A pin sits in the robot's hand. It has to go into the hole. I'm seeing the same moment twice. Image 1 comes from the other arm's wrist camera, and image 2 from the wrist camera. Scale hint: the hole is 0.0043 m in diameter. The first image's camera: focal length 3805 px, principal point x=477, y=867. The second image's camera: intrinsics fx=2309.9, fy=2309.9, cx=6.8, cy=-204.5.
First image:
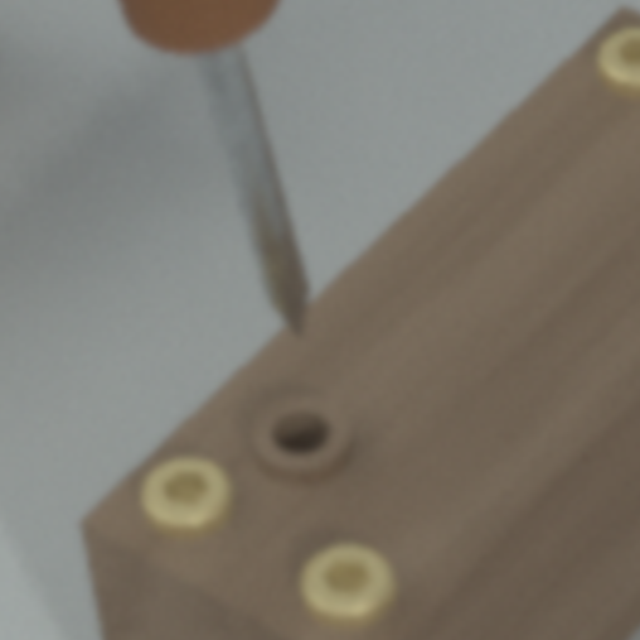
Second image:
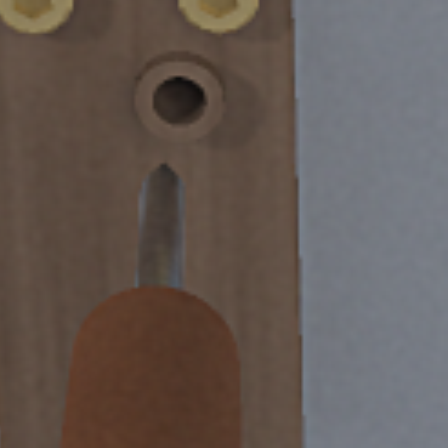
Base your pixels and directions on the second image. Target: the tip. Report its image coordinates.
x=164, y=165

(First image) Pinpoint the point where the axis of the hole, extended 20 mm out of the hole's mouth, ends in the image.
x=278, y=229

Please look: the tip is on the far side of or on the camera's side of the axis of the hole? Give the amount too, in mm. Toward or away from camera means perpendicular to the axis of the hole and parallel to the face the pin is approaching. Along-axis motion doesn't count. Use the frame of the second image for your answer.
0 mm

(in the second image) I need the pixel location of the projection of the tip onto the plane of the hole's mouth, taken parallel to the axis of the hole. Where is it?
x=171, y=104

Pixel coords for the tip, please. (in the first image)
x=299, y=335

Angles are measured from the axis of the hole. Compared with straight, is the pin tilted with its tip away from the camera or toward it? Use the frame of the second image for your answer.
It's tilted with its tip away from the camera.

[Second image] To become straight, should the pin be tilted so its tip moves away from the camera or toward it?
It should be tilted so its tip moves toward the camera.

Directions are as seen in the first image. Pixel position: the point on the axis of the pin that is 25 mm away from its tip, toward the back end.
x=227, y=82

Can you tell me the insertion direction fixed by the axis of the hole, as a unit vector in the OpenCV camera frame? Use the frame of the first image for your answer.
[0.04, 0.59, 0.81]

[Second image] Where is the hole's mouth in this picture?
x=179, y=101

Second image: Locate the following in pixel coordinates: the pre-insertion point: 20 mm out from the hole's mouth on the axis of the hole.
x=166, y=229

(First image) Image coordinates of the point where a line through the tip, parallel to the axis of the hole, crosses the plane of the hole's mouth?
x=310, y=434

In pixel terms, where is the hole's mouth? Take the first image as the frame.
x=301, y=433

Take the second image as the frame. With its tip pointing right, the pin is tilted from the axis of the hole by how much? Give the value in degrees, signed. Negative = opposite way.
-1.4

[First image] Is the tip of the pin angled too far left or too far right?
Too far right
